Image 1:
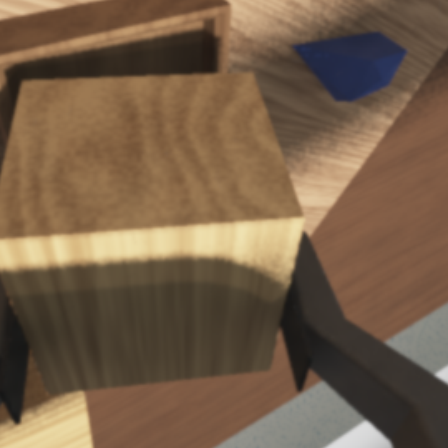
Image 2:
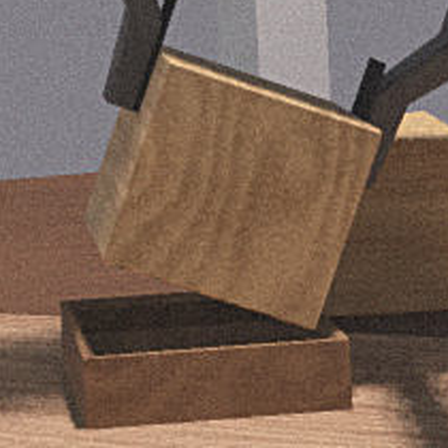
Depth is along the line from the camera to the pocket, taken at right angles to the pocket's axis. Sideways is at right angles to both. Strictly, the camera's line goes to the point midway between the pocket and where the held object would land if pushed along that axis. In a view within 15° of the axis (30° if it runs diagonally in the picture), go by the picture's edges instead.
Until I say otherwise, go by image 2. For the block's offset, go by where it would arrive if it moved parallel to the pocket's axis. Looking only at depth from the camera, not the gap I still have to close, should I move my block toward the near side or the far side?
Toward the near side.

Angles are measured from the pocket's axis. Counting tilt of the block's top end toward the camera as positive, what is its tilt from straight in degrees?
-1.9°

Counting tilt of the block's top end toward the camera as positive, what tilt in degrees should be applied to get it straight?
1.9°

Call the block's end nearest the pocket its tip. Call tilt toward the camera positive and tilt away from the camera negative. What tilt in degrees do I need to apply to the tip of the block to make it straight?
-1.9°

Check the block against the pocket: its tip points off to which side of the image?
Left

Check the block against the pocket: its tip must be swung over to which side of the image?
Right
